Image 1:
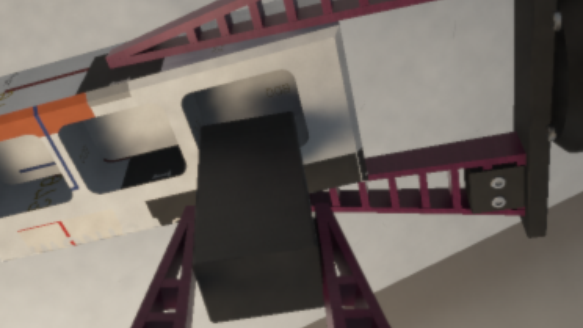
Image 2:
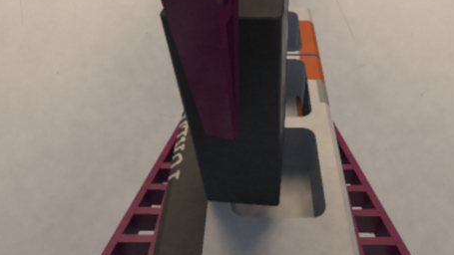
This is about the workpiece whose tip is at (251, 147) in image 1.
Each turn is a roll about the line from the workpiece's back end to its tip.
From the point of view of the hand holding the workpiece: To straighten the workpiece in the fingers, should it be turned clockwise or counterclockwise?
clockwise
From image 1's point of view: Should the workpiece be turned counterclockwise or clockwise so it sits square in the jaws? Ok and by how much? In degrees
clockwise, 8.5 degrees
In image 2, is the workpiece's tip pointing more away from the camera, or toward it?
away
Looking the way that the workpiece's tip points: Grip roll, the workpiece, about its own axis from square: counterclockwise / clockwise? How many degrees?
counterclockwise, 8.5 degrees
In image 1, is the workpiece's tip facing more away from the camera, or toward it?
away
